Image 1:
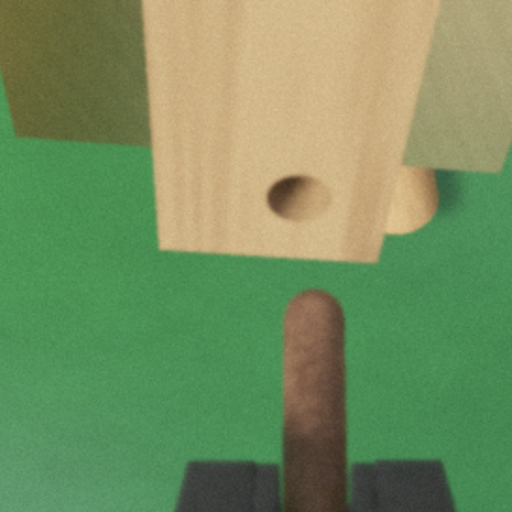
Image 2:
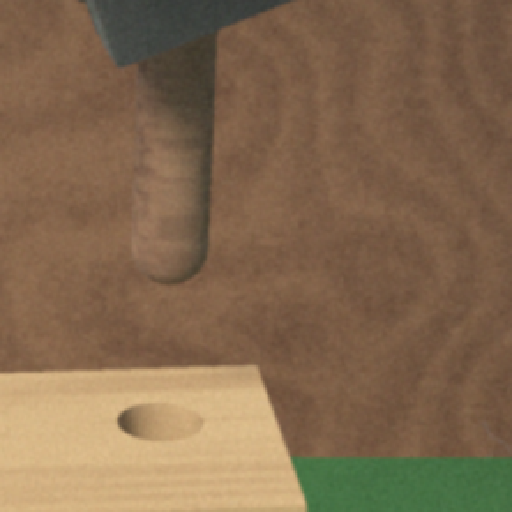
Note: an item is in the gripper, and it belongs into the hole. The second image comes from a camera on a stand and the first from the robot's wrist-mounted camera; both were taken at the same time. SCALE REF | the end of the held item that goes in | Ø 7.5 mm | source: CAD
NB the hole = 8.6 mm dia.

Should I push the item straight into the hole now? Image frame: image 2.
Not yet. Move the item 0.0020 m toward the camera. Then guide it straight in.
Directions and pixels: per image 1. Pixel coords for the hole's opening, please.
(299, 199)
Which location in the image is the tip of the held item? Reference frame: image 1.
(314, 295)
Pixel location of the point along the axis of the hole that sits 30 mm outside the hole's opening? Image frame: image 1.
(298, 399)
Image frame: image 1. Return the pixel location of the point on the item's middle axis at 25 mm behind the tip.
(315, 474)
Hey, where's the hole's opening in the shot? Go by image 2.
(160, 421)
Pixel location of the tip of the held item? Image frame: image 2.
(168, 280)
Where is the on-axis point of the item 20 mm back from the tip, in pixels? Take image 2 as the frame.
(175, 90)
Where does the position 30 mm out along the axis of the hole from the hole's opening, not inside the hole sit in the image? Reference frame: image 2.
(170, 142)
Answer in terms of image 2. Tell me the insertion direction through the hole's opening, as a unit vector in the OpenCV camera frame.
[-0.06, 0.91, 0.40]
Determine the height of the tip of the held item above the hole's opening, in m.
0.0145 m
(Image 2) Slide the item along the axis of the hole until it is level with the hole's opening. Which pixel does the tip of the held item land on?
(164, 412)
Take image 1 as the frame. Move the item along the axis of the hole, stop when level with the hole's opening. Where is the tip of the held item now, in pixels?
(313, 203)
